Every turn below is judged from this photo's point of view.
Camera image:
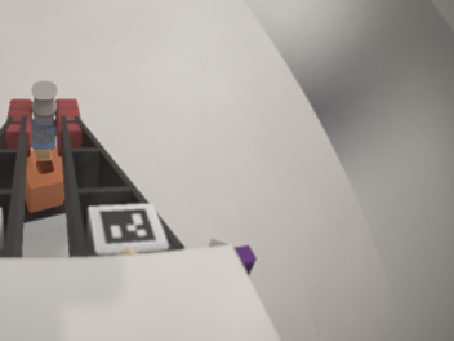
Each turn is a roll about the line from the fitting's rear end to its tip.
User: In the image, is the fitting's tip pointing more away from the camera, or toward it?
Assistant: Away
